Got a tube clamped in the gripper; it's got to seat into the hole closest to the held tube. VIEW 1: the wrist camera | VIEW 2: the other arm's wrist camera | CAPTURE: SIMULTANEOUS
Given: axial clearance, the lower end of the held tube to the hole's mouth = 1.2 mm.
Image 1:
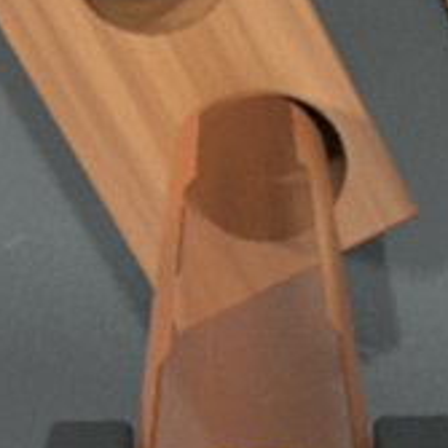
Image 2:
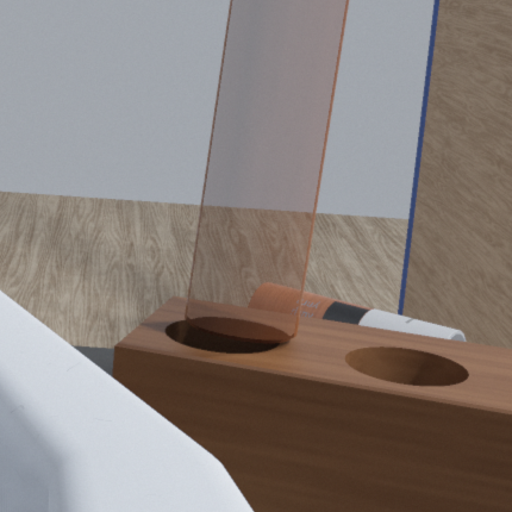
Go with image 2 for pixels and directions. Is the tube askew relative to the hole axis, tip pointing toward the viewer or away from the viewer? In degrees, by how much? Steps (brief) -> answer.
If it were straight, the tube would be seen about 73° from end-on
It's seen about 78° from end-on
Its rear end leans 78 - 73 = 5° away from the viewer, so its tip points toward the viewer
Answer: toward, 5°

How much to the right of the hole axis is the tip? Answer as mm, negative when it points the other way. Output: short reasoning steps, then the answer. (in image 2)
Tip at (239, 329), hole at (222, 335)
Gap along the axis ≈ 1.2 mm
Pushed straight in, it lands at (239, 335)
Its miss has a component of 16.7 px to the right
Scale that way ≈ 4.82 px/mm
Offset = 16.7 / 4.82 = 3.5 mm
Answer: 3.5

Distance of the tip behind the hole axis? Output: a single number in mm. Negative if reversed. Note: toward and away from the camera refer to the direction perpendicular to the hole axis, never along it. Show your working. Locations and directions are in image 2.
Image 2: tip at (239, 329), hole at (222, 335)
Image 1: tip at (247, 162), hole at (268, 169)
Let g be the gap along the axis, d the offset away from image 2's camera, and s the offset to the right in image 2
s ≈ 3.5 mm
In image 2 it looks 1.6 mm out along the axis: 0.96 g + 0.29 d = 1.6
In image 1 it looks -2.7 mm across the axis (right is positive): -0.93 d - 0.36 s = -2.7
Solving: g = 1.2 mm, d = 1.5 mm
Answer: 1.5
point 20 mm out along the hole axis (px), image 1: (285, 219)
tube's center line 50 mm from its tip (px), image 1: (250, 306)
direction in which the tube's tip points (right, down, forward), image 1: [0.02, -0.34, 0.94]
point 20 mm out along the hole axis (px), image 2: (230, 242)
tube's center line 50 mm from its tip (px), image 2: (275, 92)
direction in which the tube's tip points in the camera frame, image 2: [-0.13, 0.98, 0.13]
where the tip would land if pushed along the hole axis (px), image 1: (246, 159)
